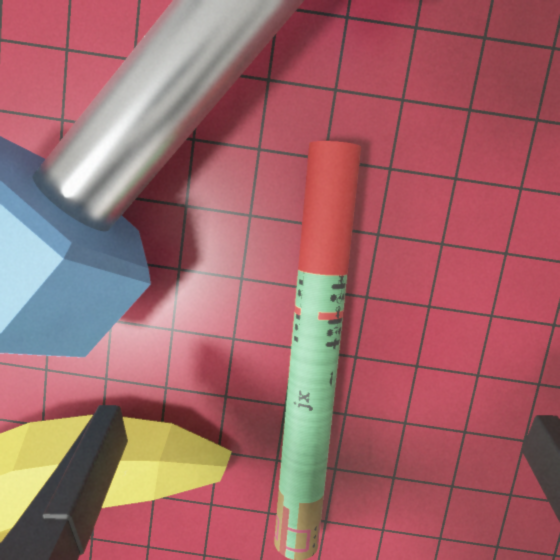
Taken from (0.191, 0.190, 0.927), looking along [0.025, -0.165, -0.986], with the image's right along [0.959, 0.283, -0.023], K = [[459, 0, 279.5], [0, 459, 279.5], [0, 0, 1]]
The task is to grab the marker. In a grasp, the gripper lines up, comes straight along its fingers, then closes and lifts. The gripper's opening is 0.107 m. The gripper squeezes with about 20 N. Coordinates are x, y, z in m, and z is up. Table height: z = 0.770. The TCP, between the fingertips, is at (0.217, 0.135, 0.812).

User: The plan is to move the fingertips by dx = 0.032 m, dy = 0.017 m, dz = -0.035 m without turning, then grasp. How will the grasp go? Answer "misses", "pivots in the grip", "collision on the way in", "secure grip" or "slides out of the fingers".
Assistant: secure grip
